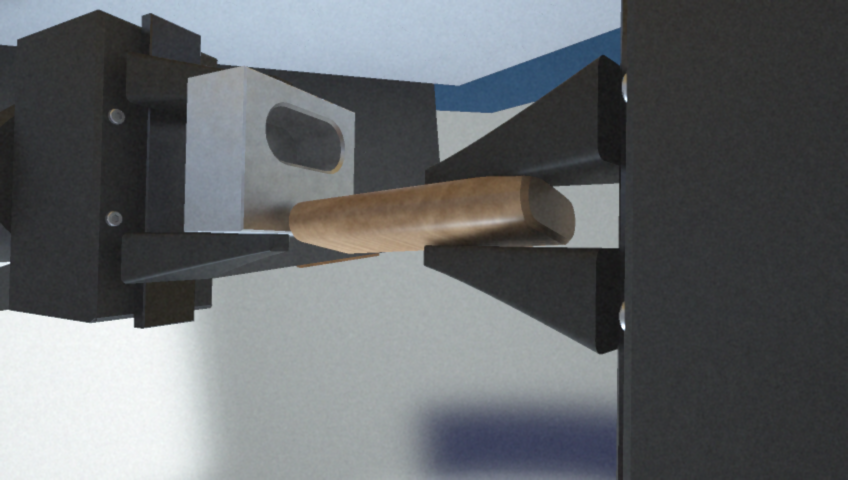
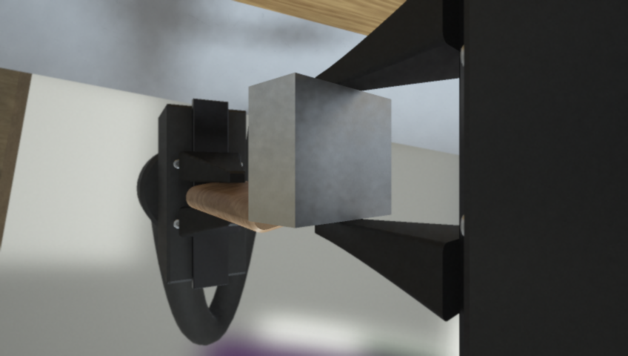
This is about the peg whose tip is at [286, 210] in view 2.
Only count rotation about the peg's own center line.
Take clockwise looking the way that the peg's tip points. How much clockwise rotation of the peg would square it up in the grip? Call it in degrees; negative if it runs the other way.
-10.7
